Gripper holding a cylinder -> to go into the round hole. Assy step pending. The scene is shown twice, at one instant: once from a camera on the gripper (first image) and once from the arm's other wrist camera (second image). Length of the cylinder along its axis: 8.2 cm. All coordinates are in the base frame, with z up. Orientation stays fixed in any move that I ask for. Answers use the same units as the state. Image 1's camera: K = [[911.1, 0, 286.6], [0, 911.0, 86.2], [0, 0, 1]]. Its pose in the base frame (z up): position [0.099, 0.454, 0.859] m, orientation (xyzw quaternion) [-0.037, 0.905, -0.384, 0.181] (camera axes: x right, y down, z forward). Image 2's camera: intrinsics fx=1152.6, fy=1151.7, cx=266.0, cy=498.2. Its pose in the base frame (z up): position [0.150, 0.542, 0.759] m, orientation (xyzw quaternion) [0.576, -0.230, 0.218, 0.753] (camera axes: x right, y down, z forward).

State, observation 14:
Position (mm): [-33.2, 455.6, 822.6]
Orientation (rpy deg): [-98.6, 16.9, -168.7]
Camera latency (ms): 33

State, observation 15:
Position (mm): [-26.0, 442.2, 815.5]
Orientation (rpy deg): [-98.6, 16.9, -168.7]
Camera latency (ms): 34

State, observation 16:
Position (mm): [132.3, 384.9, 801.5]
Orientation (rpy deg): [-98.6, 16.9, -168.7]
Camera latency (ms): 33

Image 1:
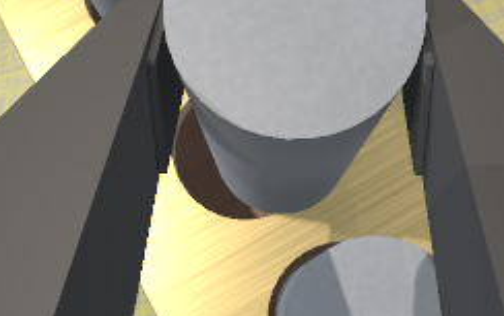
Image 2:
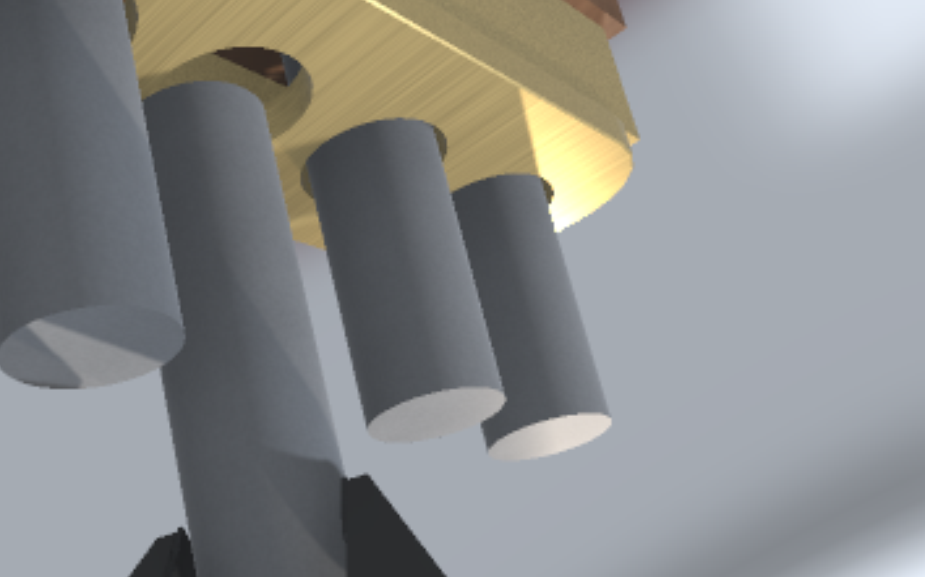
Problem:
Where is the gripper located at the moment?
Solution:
[132.3, 384.9, 801.5]
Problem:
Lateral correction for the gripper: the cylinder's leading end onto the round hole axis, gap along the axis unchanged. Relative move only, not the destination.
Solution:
[5.9, 0.6, 2.5]
